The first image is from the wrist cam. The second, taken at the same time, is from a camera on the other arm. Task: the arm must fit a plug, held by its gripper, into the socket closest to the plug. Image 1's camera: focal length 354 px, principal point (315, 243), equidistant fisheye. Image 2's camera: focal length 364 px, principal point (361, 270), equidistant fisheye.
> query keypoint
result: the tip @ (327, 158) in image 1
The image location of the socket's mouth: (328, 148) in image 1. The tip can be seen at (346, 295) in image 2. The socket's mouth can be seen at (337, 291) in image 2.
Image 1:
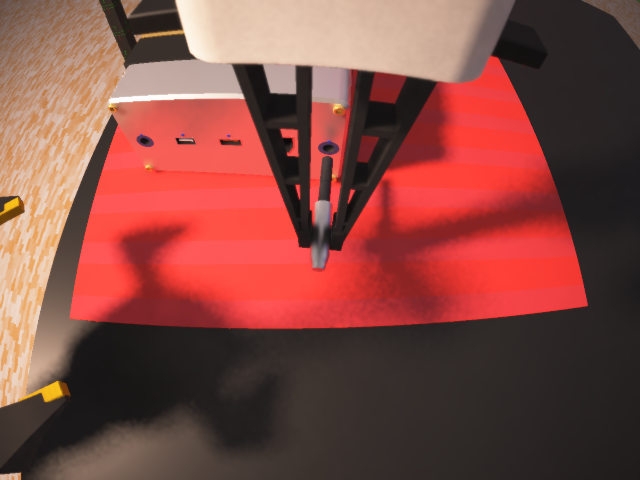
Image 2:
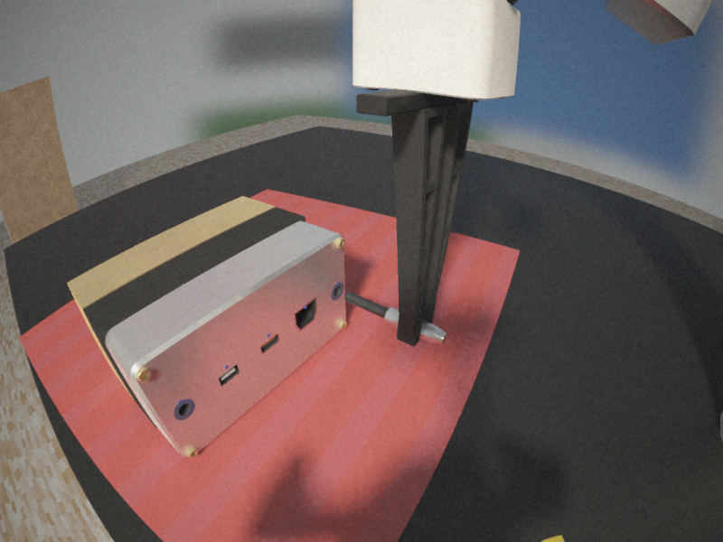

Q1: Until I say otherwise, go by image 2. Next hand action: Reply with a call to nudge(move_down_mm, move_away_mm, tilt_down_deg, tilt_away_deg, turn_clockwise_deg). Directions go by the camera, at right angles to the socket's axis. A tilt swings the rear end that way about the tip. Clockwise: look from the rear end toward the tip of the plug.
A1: nudge(-0.1, 0.0, 0, 0, 0)
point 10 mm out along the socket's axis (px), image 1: (327, 162)
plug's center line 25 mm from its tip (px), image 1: (324, 196)
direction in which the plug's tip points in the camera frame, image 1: [0.08, -0.92, 0.39]
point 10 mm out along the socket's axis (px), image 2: (350, 297)
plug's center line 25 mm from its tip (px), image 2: (381, 311)
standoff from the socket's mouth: 7.2 mm
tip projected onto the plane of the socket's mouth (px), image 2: (337, 291)
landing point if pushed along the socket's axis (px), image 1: (328, 148)
